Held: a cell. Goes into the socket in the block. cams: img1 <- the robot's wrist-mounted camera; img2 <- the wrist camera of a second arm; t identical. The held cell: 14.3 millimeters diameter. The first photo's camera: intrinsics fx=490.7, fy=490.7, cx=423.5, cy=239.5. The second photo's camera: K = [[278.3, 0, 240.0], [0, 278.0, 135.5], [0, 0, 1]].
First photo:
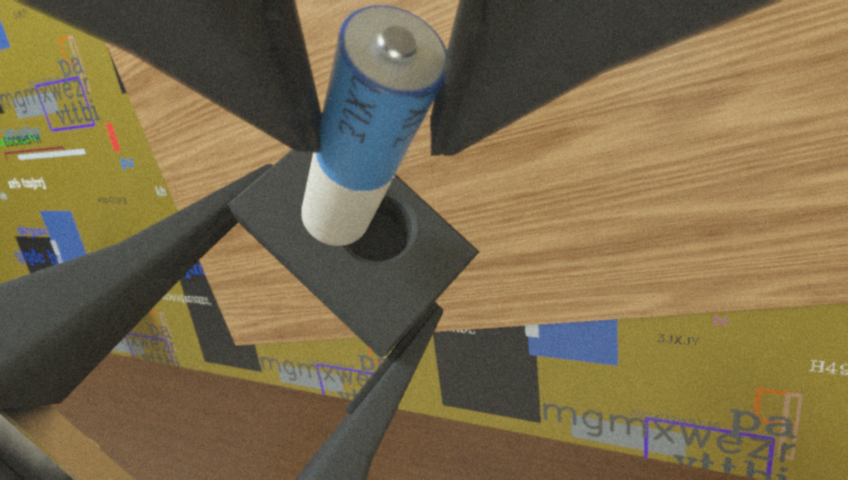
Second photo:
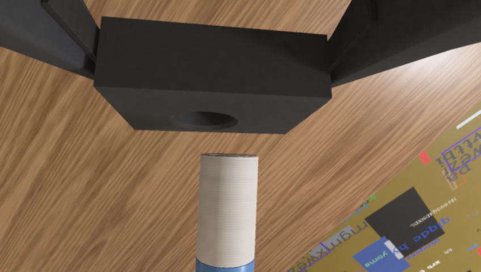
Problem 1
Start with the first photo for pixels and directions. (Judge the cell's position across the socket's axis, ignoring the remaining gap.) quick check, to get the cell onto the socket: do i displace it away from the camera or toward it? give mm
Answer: away from the camera, 2 mm
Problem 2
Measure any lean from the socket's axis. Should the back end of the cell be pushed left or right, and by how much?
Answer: Left, 7°
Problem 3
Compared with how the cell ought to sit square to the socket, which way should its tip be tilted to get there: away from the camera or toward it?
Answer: Away from the camera
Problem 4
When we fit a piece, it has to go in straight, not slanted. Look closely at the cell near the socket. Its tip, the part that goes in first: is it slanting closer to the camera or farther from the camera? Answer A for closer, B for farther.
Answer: A
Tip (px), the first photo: [335, 215]
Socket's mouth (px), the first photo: [377, 225]
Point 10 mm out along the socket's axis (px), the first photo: [381, 212]
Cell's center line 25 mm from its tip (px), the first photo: [358, 153]
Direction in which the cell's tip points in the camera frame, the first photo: [-0.31, 0.37, 0.88]
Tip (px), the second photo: [229, 154]
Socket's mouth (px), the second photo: [204, 121]
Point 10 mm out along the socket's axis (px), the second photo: [203, 157]
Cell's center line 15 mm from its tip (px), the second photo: [227, 214]
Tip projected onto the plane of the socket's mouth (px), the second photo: [229, 115]
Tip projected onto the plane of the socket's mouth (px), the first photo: [335, 228]
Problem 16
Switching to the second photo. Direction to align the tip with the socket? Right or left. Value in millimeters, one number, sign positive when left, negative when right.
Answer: 7
